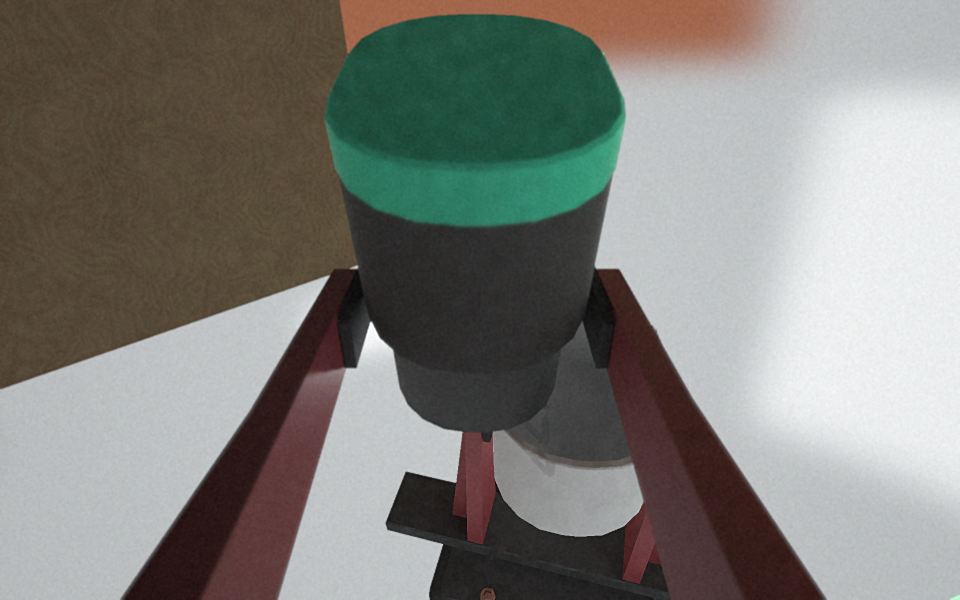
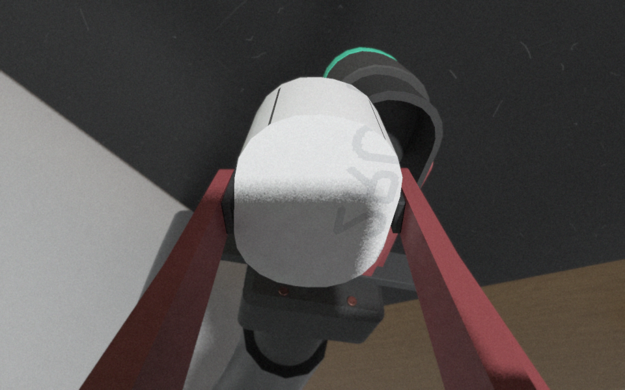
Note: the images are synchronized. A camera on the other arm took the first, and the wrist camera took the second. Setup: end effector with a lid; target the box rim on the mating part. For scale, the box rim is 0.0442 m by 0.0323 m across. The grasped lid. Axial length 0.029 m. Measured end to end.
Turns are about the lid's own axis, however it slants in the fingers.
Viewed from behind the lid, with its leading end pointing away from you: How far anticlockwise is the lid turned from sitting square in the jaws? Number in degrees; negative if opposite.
-8
